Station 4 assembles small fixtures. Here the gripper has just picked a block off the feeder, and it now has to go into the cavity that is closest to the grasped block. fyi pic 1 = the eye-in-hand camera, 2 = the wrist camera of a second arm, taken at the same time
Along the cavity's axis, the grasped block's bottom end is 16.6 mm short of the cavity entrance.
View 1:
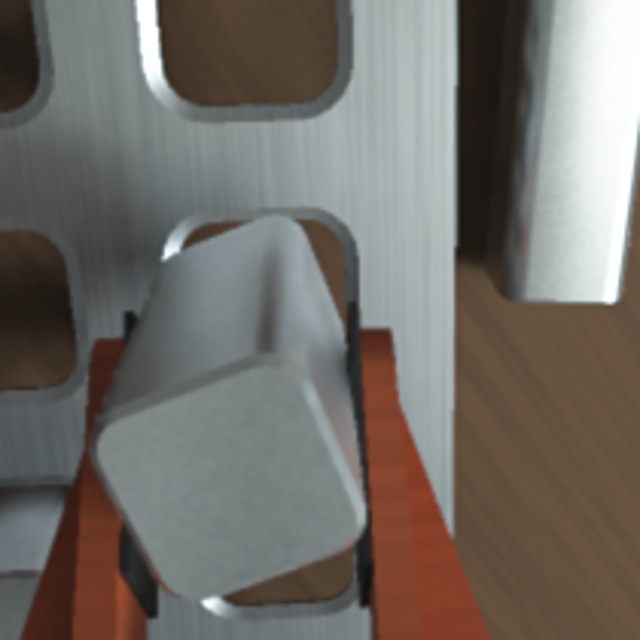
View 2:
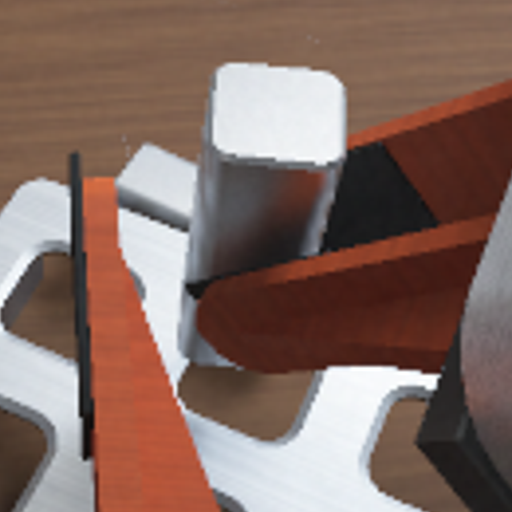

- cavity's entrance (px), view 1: (264, 304)
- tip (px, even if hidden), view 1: (251, 305)
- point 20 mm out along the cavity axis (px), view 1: (263, 349)
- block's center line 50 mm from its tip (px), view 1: (232, 465)
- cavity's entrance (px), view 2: (247, 376)
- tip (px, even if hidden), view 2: (232, 323)
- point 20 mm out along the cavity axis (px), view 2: (262, 317)
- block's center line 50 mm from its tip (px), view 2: (273, 133)
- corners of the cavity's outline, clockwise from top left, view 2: (214, 309), (324, 354), (282, 448), (167, 398)
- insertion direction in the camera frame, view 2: [-0.05, 0.57, 0.82]
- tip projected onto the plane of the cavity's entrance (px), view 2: (221, 371)
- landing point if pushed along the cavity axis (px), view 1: (253, 271)
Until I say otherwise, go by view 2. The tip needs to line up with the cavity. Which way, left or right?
right
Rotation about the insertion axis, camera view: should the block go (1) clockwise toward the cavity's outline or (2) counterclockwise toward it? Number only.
1
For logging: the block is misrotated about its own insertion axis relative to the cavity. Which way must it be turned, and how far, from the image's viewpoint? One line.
clockwise 20 degrees
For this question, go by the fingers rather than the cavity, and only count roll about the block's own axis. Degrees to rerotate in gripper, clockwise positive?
+20°
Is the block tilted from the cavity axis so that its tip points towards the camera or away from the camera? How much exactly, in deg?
away, 1 degree
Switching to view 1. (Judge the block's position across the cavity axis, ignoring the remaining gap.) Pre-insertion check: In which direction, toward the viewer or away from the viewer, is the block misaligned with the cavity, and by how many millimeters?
Toward the viewer, 5 mm
